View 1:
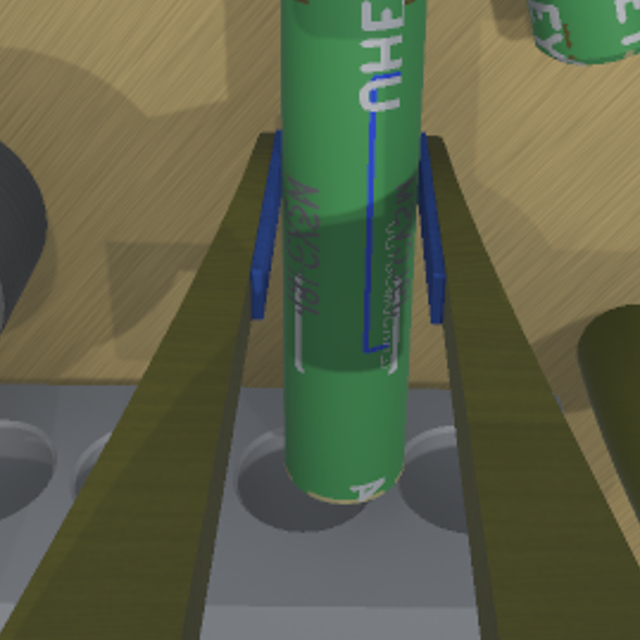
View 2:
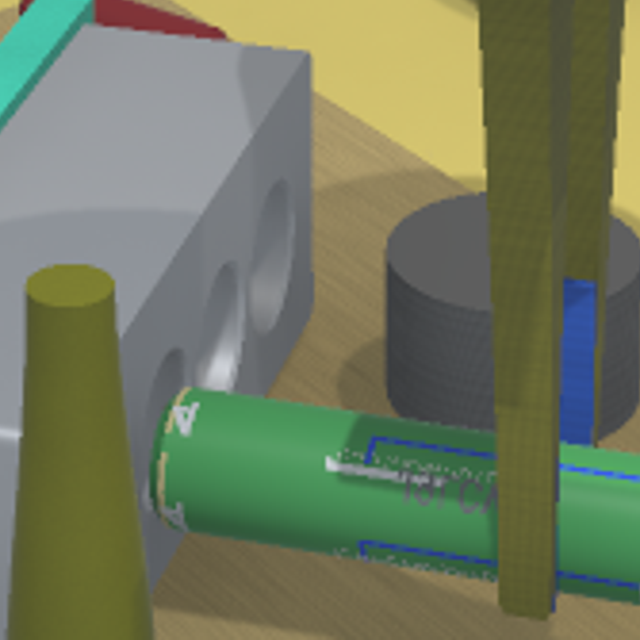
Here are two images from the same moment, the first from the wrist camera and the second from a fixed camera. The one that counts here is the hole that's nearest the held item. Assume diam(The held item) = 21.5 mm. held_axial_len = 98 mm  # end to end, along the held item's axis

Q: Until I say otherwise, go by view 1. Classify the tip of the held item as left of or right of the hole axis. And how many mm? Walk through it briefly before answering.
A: Tip at (344, 465), hole at (305, 474)
Gap along the axis ≈ 2.4 mm
Pushed straight in, it lands at (343, 476)
Its miss has a component of 38.6 px right
Scale that way ≈ 5.56 px/mm
Offset = 38.6 / 5.56 = 6.9 mm
So: right, 6.9 mm
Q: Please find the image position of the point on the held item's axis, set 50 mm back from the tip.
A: (349, 223)
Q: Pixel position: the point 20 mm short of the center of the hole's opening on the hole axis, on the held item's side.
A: (305, 384)
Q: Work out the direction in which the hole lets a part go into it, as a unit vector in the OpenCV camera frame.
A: [-0.02, 0.93, 0.38]
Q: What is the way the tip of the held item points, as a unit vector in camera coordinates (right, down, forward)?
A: [-0.02, 0.93, 0.38]
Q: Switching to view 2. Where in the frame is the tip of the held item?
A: (166, 455)
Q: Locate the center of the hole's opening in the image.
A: (165, 432)
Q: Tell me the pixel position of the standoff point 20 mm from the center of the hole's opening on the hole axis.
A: (292, 451)
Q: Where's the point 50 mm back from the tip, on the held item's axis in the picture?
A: (491, 506)
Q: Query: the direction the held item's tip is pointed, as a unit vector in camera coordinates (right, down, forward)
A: [-0.94, -0.09, 0.33]
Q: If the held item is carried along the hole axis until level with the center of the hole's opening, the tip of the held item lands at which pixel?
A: (151, 453)
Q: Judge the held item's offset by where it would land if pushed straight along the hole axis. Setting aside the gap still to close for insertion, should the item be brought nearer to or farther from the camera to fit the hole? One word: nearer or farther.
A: farther
